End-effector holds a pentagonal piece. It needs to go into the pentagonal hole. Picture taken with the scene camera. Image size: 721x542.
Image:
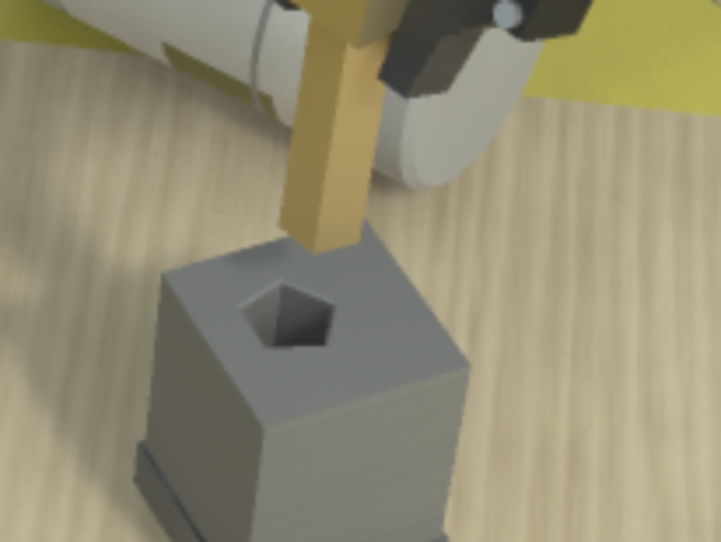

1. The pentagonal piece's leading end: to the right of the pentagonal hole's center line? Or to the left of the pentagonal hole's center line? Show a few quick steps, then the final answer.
Tip at (319, 230), pentagonal hole at (289, 315)
Gap along the axis ≈ 18.3 mm
Pushed straight in, it lands at (309, 305)
Its miss has a component of 19.0 px to the right
Scale that way ≈ 5.72 px/mm
Offset = 19.0 / 5.72 = 3.3 mm
Answer: right

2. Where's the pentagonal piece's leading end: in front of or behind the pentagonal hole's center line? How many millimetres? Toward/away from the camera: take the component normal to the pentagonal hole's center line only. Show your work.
Tip at (319, 230), pentagonal hole at (289, 315)
Gap along the axis ≈ 18.3 mm
Pushed straight in, it lands at (309, 305)
Its miss has a component of 12.6 px away from the viewer
Scale that way ≈ 4.01 px/mm
Offset = 12.6 / 4.01 = 3.1 mm
Answer: 3.1 mm behind

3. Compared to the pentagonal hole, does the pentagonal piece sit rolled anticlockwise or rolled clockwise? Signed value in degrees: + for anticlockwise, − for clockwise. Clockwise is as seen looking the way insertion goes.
+17

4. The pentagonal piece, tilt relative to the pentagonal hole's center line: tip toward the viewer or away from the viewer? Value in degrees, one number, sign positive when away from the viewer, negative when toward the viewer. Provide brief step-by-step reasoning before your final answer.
If it were straight, the pentagonal piece would be seen about 47° from end-on
It's seen about 49° from end-on
Its upper end leans 49 - 47 = 2° away from the viewer, so its tip points toward the viewer
Answer: -2

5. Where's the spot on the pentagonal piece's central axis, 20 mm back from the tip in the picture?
(334, 142)

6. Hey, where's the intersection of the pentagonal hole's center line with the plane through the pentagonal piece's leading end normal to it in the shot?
(299, 240)

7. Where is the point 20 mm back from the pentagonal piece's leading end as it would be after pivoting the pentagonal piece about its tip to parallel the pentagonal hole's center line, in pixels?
(331, 145)
